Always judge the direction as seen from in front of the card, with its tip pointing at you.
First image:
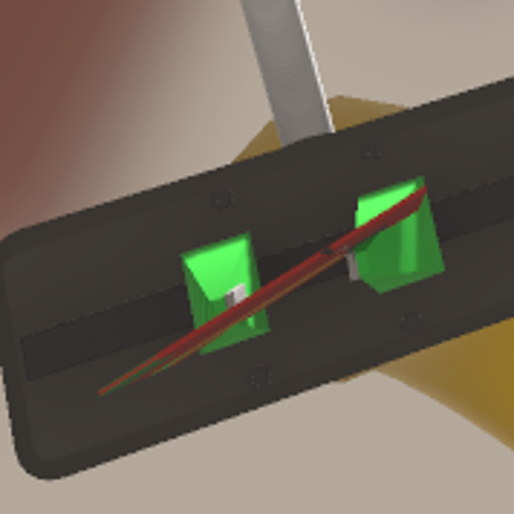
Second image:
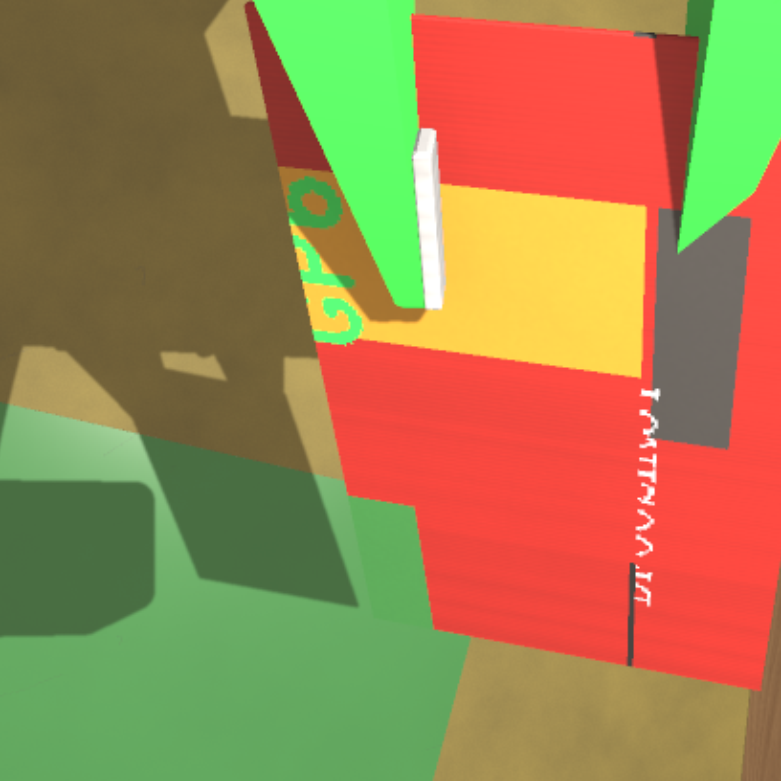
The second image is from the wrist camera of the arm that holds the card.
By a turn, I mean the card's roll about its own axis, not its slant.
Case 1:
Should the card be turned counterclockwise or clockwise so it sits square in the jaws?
Clockwise

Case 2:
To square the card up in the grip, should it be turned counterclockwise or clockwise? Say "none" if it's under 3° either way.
Clockwise
